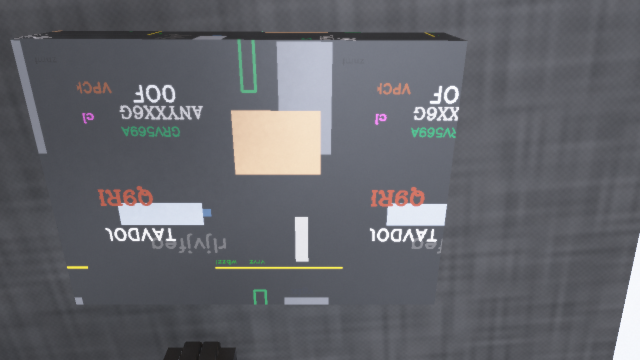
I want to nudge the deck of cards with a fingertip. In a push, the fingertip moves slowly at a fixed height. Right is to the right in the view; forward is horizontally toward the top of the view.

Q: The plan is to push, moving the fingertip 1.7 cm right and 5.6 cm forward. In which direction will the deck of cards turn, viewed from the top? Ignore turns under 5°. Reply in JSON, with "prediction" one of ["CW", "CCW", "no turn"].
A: {"prediction": "no turn"}

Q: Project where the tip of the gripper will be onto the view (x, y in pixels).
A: (247, 195)

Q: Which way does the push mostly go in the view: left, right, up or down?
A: up
